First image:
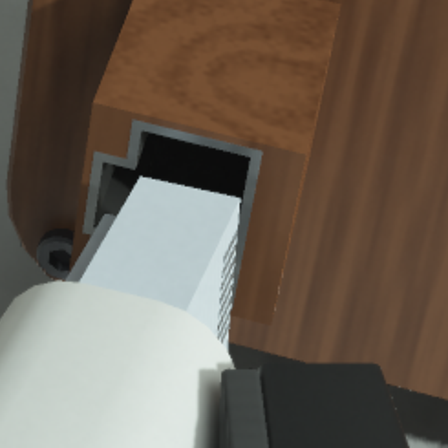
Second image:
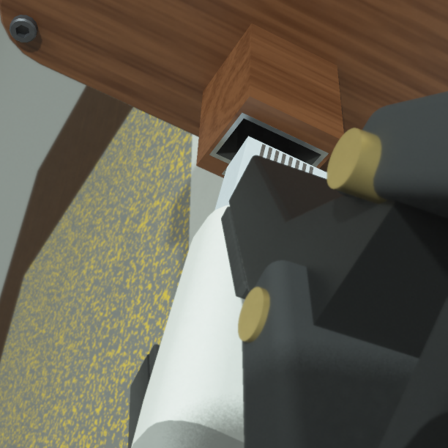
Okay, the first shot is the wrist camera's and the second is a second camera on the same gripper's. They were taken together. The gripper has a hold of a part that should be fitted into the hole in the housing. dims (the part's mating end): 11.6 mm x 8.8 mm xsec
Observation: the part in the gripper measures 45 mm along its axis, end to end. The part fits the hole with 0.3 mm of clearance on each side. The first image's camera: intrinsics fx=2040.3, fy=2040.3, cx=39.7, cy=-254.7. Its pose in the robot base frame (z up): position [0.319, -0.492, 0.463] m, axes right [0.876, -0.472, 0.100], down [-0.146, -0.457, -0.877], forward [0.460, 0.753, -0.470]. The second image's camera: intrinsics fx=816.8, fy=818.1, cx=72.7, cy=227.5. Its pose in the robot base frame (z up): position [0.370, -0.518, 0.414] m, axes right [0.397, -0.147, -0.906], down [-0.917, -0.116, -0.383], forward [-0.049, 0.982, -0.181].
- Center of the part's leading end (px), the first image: (184, 263)
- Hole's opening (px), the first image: (183, 215)
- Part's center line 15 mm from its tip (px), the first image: (116, 399)
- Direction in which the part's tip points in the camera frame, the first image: [0.33, -0.30, 0.90]
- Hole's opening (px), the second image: (268, 153)
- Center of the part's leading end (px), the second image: (276, 168)
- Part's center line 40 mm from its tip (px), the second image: (218, 424)
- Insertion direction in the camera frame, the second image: [0.16, -0.71, 0.68]
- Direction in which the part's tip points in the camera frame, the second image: [0.31, -0.71, 0.63]
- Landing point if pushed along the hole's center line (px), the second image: (276, 151)
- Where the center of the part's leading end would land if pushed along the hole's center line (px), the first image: (195, 227)
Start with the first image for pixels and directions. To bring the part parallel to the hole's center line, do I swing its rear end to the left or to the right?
Right
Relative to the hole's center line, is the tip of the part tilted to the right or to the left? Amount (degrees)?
Right, 6 deg
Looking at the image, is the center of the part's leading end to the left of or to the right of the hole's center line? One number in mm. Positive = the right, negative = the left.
+1
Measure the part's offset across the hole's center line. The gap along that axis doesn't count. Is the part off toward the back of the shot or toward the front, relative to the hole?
Toward the back
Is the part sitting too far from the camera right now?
Yes
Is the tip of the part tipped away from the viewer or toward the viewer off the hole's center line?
Away
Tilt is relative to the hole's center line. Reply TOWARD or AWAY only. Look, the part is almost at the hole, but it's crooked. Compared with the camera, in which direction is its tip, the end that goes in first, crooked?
AWAY
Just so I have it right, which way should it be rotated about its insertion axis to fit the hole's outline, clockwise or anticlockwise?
Clockwise
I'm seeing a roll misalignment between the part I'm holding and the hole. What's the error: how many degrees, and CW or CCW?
6° CCW
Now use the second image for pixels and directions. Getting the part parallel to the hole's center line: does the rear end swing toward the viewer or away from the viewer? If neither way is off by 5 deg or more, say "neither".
neither
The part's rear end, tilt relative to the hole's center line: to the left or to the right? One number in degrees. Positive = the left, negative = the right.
+9
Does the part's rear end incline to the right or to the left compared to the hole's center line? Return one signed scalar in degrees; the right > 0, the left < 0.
-9
